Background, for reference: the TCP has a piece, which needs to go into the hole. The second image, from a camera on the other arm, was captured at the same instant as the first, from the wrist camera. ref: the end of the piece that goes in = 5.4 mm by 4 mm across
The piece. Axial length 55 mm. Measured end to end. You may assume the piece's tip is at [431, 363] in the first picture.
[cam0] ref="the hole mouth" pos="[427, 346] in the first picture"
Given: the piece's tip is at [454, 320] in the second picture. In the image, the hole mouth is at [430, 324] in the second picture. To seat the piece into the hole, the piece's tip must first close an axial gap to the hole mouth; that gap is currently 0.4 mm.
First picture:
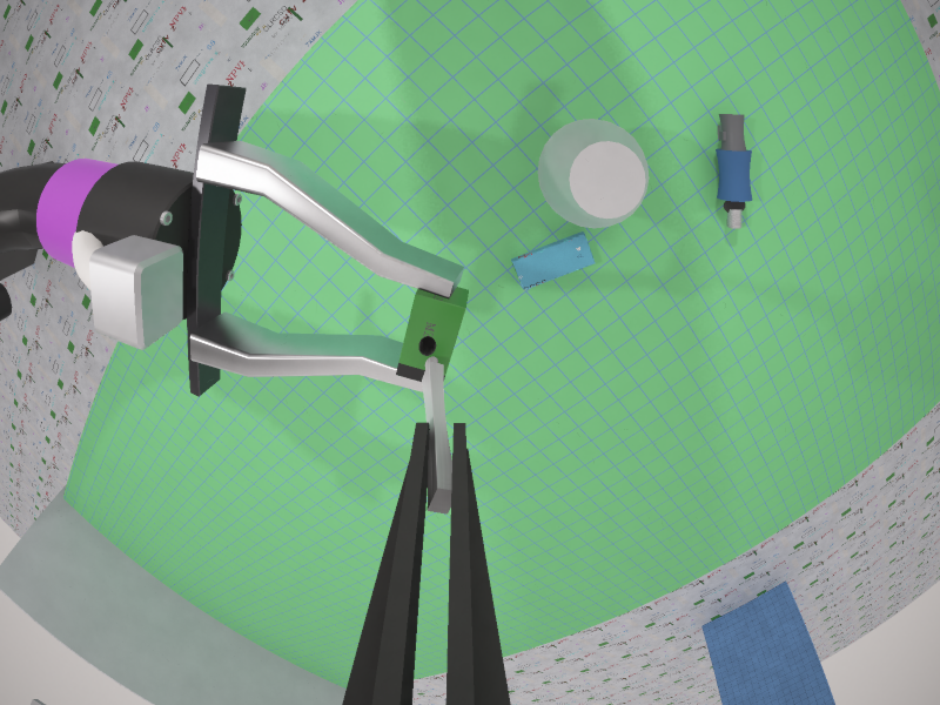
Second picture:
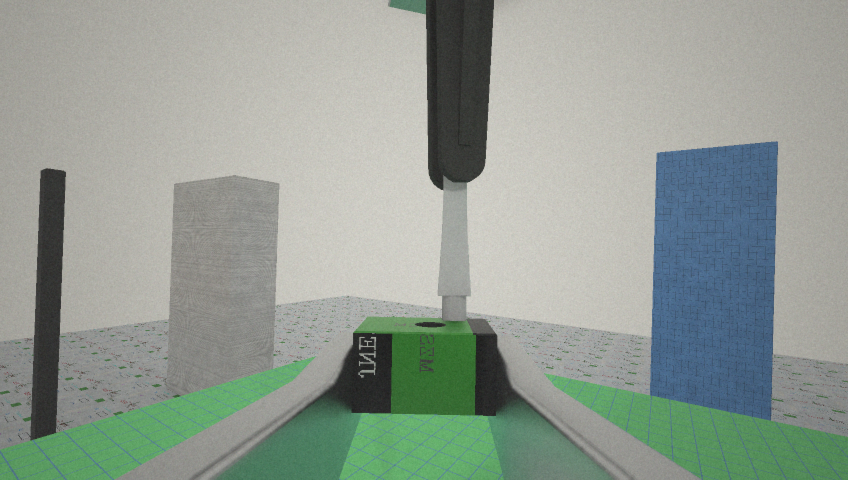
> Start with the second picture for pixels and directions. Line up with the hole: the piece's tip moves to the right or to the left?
left

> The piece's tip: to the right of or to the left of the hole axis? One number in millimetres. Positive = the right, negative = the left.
5.1

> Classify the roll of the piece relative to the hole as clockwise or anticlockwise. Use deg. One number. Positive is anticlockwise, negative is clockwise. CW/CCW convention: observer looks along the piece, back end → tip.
-4

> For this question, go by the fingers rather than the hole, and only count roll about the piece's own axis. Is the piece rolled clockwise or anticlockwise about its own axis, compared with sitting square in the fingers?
clockwise

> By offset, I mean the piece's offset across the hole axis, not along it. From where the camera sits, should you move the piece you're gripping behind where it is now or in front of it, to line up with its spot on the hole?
In front

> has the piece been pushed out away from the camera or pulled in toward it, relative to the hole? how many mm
pushed out away from the camera, 2.9 mm

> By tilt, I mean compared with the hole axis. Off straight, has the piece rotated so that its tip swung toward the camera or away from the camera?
Toward the camera

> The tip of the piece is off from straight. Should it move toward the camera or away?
away

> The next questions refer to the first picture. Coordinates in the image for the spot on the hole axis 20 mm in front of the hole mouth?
[417, 379]

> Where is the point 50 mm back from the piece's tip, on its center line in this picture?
[441, 483]

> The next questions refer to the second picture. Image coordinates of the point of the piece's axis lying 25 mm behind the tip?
[454, 211]

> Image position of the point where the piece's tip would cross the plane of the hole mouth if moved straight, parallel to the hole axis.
[454, 322]

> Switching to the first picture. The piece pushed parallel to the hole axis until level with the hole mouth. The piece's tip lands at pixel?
[431, 363]

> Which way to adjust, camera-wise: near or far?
Near.

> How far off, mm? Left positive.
-2.7 mm
